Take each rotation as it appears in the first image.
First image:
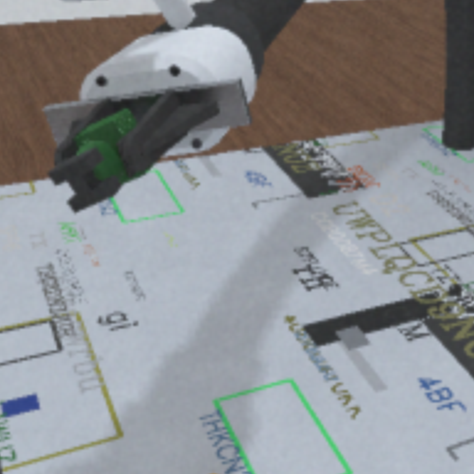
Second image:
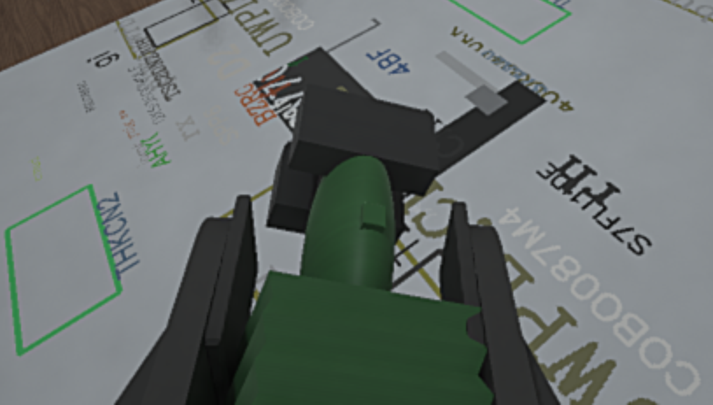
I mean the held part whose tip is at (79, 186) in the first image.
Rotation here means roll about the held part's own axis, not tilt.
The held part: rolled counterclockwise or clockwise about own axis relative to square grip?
counterclockwise

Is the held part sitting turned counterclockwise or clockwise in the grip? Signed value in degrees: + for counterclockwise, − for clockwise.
15
